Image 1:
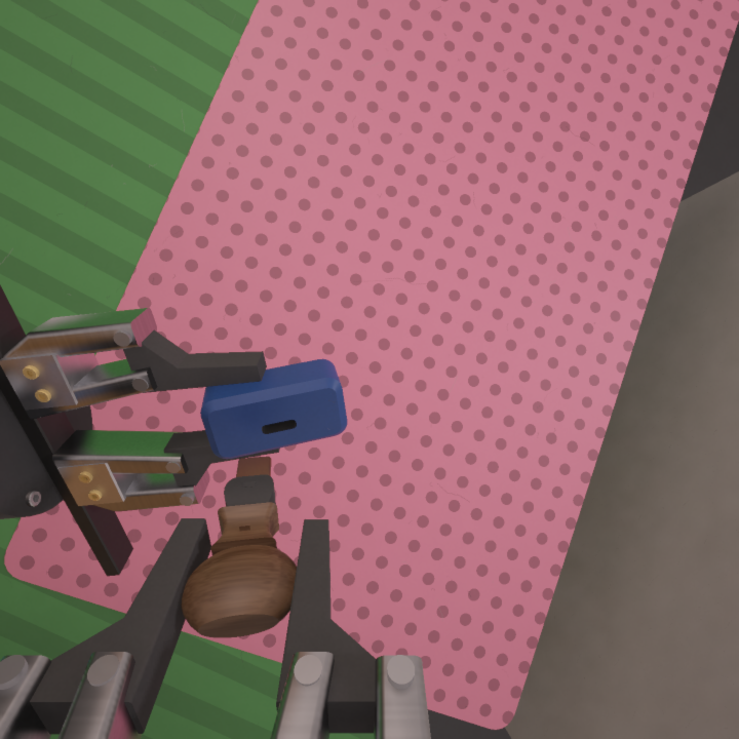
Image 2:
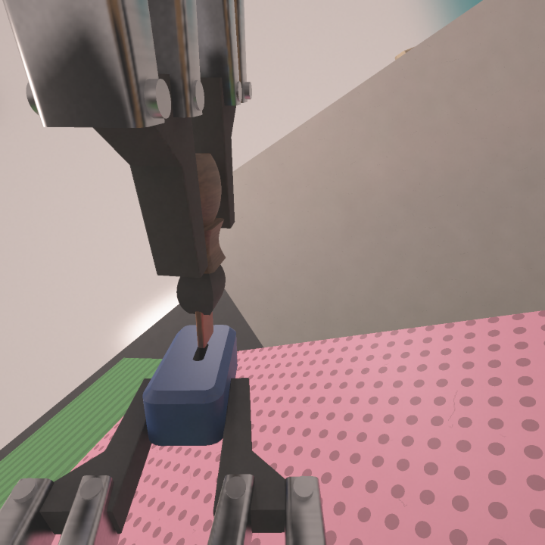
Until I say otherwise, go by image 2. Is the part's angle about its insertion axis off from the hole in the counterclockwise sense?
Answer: No.

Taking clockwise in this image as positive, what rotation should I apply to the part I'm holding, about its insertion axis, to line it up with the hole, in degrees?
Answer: -7.1°

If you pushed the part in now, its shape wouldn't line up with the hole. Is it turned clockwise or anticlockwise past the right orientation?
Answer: It's turned clockwise past it.

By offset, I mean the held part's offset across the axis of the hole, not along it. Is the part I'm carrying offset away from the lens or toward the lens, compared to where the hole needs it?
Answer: It's offset toward the lens.

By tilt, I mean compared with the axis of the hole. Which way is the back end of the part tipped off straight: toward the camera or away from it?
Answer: The back end is tipped toward the camera.

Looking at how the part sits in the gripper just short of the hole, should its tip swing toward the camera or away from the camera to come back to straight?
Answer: Its tip should swing 3.8° toward the camera.

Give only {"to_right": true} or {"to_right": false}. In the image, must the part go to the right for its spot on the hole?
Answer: {"to_right": false}

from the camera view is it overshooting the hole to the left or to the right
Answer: to the right

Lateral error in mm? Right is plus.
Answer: 1.8 mm
